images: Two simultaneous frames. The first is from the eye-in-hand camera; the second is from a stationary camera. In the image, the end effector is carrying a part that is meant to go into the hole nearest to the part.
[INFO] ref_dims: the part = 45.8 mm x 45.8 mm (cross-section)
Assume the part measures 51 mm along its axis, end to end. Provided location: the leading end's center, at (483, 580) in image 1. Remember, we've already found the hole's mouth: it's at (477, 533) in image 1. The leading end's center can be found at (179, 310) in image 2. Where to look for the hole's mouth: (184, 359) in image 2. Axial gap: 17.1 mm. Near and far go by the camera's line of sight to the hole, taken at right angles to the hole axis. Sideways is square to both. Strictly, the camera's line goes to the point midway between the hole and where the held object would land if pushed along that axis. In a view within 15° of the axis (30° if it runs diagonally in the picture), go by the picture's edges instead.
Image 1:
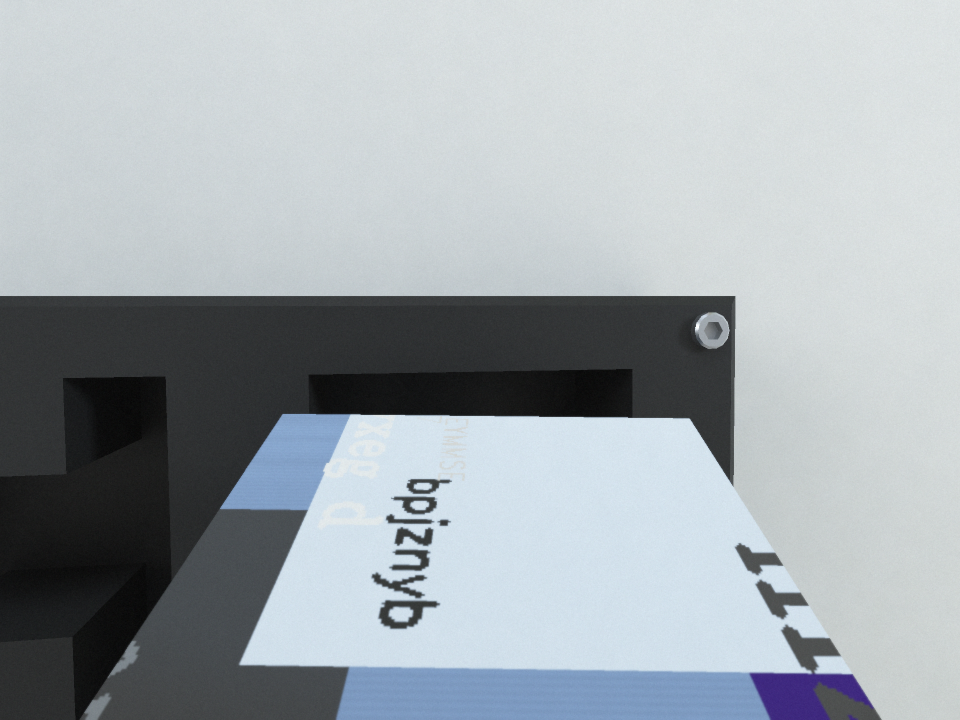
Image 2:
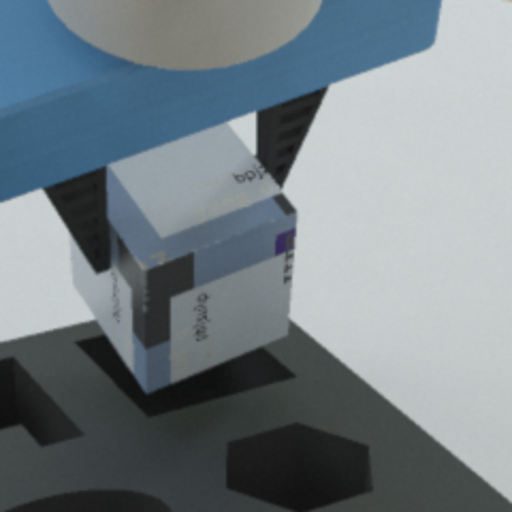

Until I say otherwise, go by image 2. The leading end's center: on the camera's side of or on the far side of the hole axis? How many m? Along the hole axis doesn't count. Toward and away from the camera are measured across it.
0.0014 m to the camera's side
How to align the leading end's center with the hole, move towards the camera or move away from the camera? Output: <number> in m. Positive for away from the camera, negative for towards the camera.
+0.0014
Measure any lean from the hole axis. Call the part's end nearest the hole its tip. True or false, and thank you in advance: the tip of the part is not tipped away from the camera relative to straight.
False
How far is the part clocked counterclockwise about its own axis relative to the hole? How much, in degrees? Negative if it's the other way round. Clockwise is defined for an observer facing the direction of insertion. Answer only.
+1
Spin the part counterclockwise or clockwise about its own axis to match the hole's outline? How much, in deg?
1° clockwise
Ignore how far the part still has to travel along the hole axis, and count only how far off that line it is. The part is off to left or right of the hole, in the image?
Left
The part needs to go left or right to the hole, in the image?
Right
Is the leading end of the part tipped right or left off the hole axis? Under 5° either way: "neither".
neither
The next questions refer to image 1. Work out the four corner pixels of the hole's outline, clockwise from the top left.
(308, 374), (632, 368), (631, 676), (314, 706)
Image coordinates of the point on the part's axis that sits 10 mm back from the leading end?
(483, 640)
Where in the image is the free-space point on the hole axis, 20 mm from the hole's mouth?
(503, 582)
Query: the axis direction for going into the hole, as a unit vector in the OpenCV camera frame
[-0.16, -0.04, 0.99]
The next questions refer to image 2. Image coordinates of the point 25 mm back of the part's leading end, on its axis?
(179, 250)
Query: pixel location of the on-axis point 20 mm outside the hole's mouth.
(184, 299)
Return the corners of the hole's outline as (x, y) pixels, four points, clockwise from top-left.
(73, 341), (216, 306), (297, 377), (148, 417)
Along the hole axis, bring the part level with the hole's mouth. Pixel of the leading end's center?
(179, 361)
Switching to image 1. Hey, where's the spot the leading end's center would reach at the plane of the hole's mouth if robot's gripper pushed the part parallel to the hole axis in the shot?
(465, 538)
